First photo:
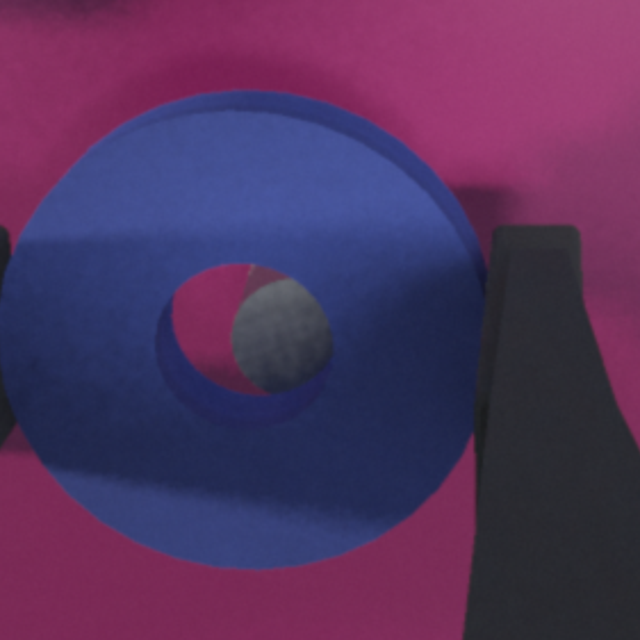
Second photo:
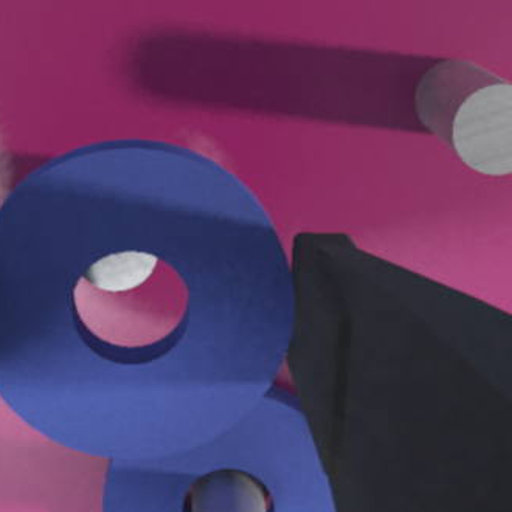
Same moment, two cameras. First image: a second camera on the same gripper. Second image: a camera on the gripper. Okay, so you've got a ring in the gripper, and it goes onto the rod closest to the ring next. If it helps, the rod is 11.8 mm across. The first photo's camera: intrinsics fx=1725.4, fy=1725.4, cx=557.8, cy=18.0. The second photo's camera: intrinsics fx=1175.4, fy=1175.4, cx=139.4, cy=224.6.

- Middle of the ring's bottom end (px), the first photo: (258, 316)
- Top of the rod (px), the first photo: (296, 339)
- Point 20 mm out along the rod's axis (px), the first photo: (273, 442)
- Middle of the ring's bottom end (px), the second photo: (131, 292)
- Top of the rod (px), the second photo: (114, 248)
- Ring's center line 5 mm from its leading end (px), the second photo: (131, 305)
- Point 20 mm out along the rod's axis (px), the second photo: (101, 294)
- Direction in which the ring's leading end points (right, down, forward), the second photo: [0.00, -0.25, 0.97]
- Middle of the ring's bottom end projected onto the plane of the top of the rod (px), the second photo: (133, 281)
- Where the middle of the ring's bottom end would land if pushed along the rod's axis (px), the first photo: (264, 293)
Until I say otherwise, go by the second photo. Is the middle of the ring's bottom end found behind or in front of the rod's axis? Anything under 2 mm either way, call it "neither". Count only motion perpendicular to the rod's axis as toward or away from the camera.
Behind
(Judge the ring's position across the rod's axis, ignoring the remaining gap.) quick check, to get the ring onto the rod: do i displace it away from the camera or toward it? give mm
toward the camera, 3.8 mm
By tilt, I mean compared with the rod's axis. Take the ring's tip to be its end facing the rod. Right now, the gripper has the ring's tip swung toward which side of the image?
Left
